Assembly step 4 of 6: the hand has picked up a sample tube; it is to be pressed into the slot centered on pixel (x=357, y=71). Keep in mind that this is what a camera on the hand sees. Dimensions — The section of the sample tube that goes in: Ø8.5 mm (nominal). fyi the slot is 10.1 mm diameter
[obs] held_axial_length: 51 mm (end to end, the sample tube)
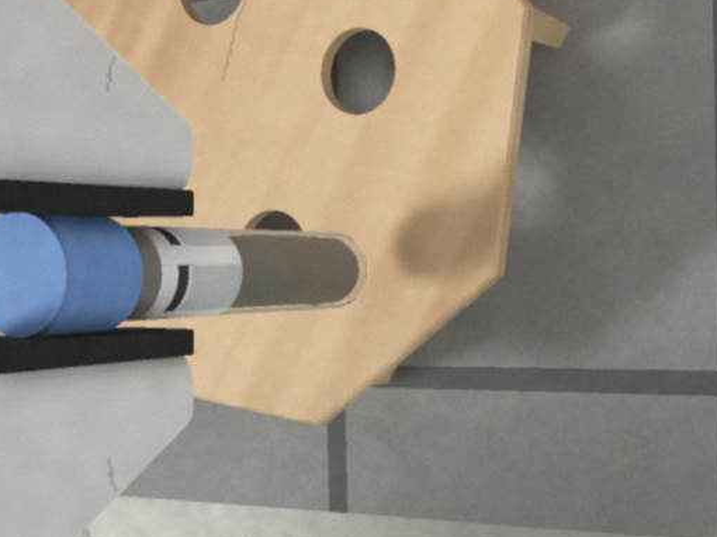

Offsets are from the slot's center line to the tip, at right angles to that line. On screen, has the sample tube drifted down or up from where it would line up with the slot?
Down

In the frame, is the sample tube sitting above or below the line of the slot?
Below

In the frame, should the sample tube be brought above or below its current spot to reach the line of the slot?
Above

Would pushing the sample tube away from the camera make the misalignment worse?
No

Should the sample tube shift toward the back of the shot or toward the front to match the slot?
Toward the back

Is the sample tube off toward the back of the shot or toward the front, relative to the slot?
Toward the front
